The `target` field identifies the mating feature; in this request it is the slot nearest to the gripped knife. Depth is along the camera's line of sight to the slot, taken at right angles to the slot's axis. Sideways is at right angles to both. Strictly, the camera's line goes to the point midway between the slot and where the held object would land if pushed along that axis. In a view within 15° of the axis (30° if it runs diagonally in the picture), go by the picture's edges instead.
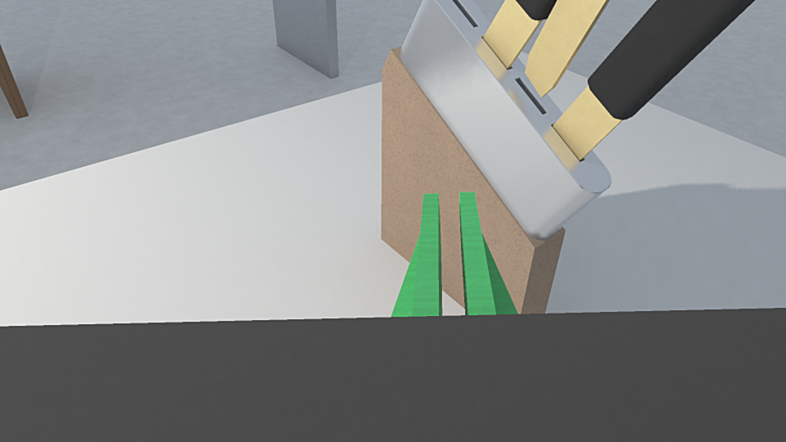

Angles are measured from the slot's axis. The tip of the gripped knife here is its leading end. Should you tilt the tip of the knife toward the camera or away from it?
toward

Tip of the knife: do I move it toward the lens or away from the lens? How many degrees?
Toward the lens, 5.7°

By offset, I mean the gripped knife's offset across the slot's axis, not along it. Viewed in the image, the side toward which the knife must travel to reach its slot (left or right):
Right

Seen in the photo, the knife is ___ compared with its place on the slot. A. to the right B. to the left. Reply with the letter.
B

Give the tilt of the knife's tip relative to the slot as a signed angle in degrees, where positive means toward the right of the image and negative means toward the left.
+5.8°

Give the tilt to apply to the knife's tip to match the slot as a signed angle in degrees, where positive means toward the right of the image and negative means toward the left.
-5.8°

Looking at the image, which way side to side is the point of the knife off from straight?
Right

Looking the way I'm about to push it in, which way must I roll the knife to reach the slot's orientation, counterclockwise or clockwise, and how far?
Counterclockwise, 9.7°.

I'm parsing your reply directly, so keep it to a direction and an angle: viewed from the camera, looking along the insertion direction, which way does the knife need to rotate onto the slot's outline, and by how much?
counterclockwise 9.7°
